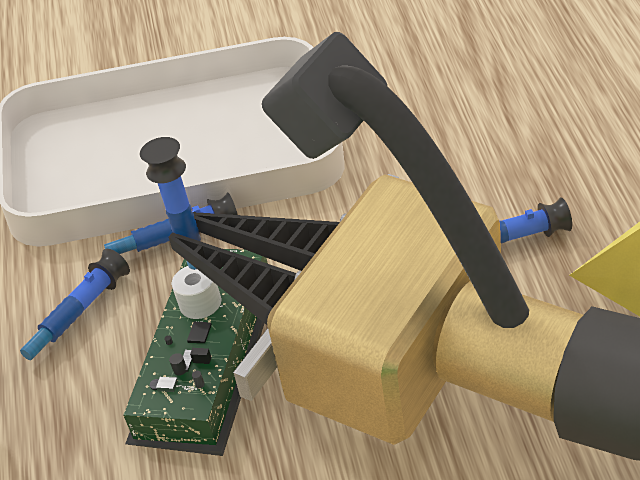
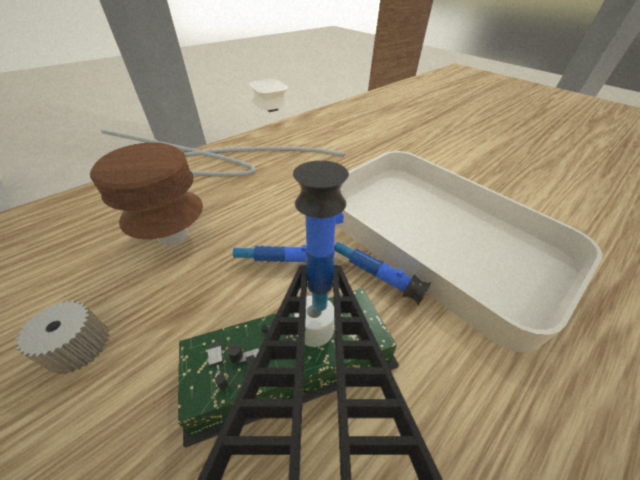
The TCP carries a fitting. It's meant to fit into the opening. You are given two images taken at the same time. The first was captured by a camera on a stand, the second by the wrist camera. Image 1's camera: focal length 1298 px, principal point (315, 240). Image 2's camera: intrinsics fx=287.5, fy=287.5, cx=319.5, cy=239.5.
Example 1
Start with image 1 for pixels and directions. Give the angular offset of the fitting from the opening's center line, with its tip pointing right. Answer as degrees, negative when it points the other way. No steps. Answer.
0
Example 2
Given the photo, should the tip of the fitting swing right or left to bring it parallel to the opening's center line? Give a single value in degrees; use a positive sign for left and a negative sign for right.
0
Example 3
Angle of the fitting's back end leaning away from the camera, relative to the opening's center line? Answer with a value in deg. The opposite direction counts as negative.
0
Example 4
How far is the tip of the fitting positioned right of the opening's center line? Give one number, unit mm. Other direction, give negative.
3.3
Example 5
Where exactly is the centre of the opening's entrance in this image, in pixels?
(192, 279)
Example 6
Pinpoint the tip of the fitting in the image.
(195, 264)
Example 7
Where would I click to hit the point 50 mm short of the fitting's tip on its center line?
(168, 177)
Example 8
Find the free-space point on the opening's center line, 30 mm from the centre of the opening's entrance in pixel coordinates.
(176, 229)
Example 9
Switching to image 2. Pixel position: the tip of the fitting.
(319, 305)
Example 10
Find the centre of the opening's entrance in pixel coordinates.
(314, 311)
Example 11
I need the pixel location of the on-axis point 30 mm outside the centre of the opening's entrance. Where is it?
(313, 266)
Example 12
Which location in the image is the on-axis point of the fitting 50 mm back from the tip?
(320, 212)
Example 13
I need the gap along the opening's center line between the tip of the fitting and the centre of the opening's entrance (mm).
7.7 mm
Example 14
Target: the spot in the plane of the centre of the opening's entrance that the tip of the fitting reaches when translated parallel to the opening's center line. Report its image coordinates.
(319, 315)
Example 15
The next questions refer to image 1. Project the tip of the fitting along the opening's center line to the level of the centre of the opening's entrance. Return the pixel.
(199, 276)
